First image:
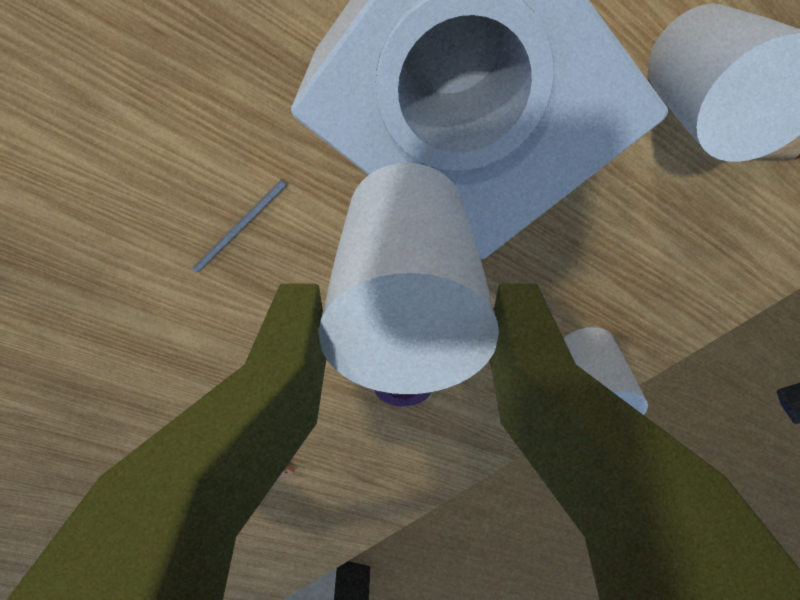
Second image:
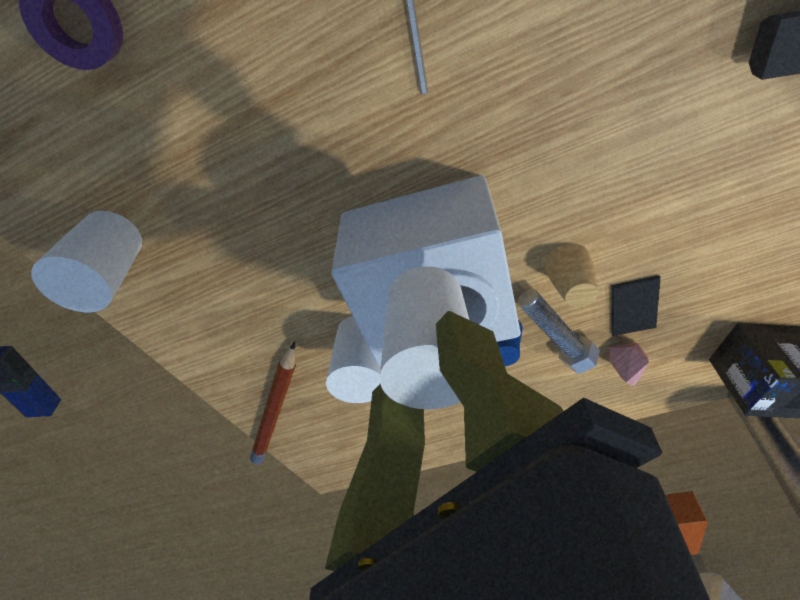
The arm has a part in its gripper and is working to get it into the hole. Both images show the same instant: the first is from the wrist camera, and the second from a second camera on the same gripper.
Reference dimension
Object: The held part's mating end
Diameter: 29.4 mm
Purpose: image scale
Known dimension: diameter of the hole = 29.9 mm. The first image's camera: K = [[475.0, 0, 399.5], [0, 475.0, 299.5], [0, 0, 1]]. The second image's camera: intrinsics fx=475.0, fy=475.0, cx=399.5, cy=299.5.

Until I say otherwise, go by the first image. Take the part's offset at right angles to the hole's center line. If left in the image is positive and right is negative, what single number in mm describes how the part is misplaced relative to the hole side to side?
+16 mm
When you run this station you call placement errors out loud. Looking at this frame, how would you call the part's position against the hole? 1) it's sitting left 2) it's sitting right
1
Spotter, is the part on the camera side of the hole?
No
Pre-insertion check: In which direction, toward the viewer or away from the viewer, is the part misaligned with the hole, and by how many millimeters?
Away from the viewer, 21 mm
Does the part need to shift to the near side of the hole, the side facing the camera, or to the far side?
near
